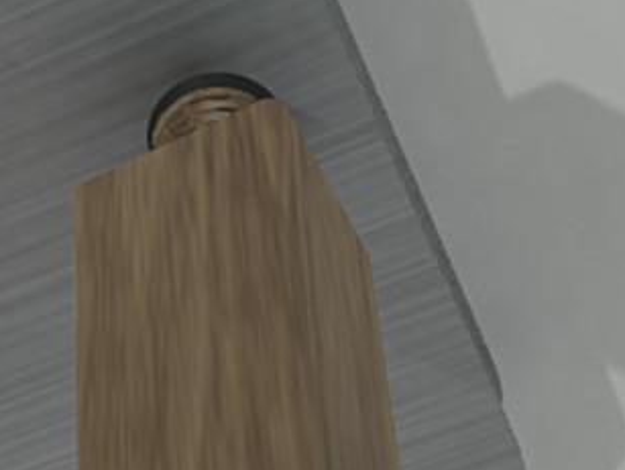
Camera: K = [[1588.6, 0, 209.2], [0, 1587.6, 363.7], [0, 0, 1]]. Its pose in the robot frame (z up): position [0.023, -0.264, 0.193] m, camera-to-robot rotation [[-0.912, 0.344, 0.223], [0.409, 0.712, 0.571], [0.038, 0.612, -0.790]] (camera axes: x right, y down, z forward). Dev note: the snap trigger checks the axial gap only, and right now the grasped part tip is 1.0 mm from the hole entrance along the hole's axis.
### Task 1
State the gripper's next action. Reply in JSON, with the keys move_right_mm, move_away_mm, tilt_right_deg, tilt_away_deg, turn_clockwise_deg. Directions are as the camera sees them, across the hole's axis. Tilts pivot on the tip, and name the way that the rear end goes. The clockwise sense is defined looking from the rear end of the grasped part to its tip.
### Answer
{"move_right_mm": 0.1, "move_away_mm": -0.1, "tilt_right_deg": 0, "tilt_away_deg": -2, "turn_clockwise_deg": 0}
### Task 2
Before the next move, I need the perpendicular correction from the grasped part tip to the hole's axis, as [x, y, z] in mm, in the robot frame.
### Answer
[-0.1, 0.0, 0.0]
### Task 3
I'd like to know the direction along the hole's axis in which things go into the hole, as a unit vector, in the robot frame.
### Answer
[0.00, 0.00, -1.00]
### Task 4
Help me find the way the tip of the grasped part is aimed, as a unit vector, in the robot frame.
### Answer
[-0.01, -0.04, -1.00]
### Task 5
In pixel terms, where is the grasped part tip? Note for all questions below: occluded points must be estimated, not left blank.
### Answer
[216, 140]
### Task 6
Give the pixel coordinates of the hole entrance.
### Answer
[217, 135]
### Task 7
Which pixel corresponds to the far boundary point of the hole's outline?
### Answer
[222, 195]
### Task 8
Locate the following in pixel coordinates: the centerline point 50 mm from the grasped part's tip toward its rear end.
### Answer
[239, 413]
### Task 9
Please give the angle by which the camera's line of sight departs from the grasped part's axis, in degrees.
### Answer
32°
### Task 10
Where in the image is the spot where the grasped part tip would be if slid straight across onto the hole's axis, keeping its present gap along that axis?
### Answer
[217, 139]
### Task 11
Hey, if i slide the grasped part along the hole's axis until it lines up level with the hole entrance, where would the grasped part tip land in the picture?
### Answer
[216, 136]
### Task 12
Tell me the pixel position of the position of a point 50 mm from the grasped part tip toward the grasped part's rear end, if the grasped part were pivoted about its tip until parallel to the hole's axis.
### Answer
[237, 397]
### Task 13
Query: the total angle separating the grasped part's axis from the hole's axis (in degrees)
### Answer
2°
